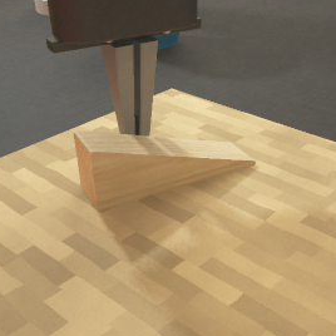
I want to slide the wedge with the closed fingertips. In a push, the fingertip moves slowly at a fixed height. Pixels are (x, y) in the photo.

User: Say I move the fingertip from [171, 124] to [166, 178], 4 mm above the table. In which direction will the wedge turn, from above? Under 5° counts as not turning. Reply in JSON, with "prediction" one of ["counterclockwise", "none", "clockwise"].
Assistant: {"prediction": "clockwise"}
